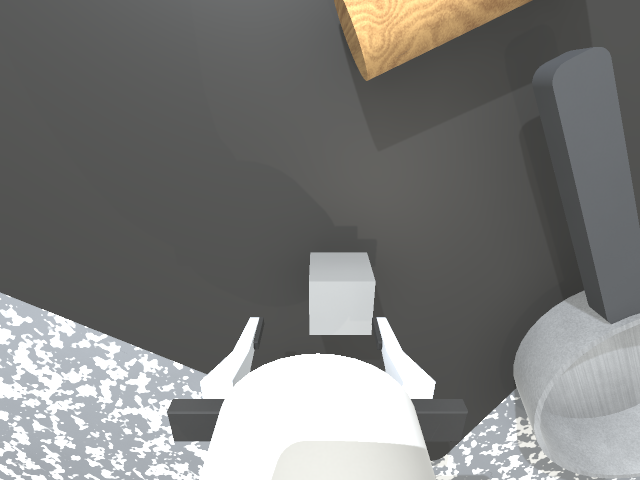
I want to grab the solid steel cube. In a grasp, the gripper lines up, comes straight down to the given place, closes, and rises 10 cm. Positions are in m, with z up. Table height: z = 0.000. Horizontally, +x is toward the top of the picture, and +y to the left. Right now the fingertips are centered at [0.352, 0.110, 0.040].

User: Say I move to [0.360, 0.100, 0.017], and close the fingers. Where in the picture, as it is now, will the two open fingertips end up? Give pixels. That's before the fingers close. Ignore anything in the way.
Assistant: [287, 284] and [384, 284]

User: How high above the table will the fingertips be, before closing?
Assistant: 0.017 m

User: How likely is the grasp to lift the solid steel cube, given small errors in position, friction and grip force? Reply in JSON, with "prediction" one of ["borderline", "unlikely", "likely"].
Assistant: {"prediction": "likely"}

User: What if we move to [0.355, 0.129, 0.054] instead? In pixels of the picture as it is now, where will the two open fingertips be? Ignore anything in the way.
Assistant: [219, 335] and [336, 335]

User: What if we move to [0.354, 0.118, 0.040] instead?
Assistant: [247, 317] and [355, 317]

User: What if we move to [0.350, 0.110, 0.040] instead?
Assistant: [264, 324] and [371, 324]

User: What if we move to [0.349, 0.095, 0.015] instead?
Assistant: [297, 298] and [391, 299]

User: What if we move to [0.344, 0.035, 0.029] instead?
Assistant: [406, 320] and [506, 320]

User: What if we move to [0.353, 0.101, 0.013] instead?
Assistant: [286, 291] and [381, 291]
